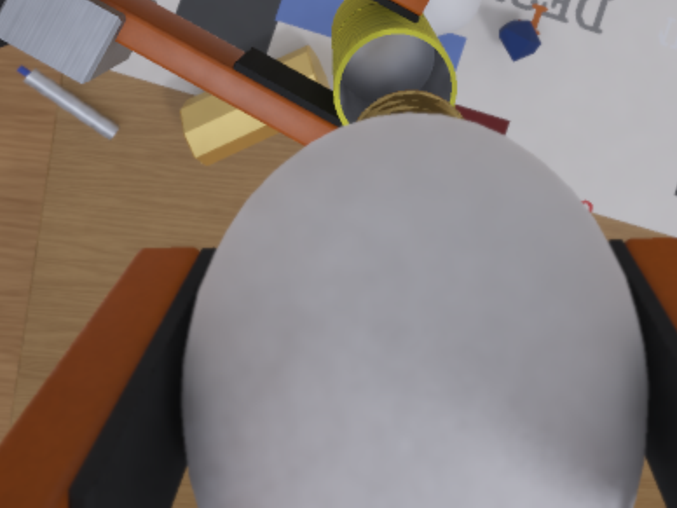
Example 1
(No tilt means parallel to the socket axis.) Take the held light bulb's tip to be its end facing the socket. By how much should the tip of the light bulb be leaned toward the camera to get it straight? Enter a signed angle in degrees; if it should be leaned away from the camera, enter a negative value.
5°
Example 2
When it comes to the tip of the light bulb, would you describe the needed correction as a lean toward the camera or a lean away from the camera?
Toward
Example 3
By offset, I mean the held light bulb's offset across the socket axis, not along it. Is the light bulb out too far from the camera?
Yes
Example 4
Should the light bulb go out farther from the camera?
No
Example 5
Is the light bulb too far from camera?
Yes
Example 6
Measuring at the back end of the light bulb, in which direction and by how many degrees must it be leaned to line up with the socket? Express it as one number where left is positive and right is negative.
-6°
